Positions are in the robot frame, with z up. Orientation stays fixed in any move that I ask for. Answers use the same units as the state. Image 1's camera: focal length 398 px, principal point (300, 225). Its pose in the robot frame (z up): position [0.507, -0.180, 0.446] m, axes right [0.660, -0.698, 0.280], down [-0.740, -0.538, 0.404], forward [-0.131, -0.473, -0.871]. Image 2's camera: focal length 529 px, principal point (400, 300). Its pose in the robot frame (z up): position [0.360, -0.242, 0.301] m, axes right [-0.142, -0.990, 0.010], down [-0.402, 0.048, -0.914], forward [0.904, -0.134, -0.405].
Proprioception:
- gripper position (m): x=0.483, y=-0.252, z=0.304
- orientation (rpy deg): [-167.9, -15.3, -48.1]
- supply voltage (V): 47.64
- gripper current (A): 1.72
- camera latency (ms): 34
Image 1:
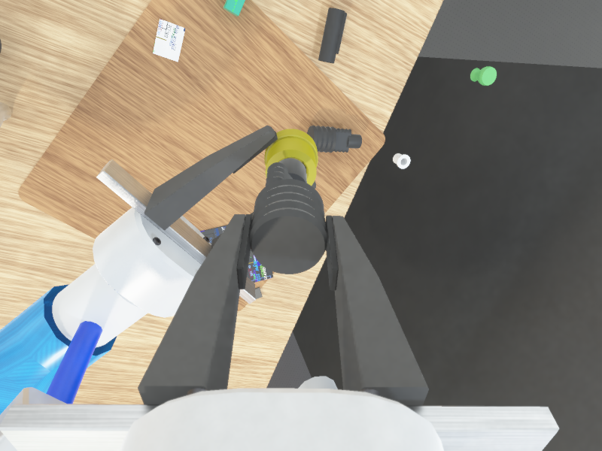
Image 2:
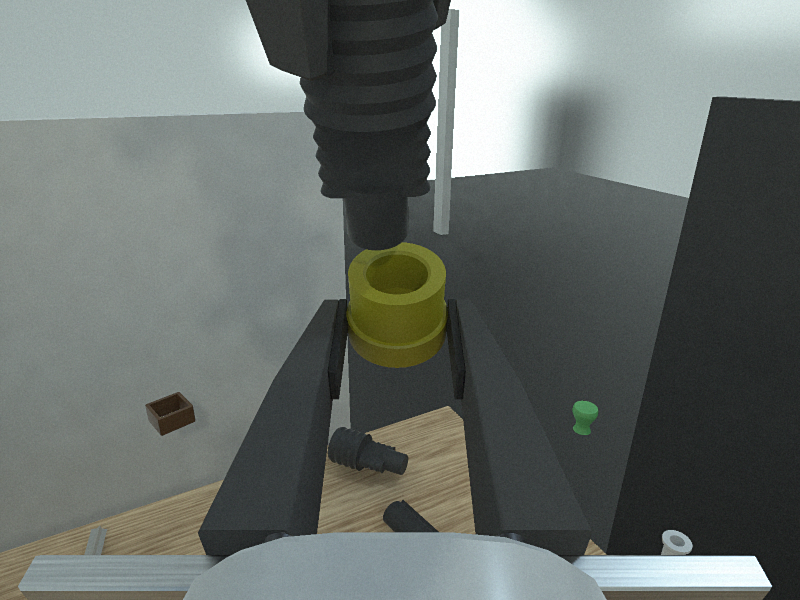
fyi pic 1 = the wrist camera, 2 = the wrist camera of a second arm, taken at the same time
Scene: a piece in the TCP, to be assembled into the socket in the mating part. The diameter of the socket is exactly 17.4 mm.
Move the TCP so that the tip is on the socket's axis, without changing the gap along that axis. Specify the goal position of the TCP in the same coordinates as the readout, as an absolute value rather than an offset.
x=0.479, y=-0.257, z=0.303
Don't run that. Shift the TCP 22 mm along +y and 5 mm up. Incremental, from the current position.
x=0.000, y=0.022, z=0.005
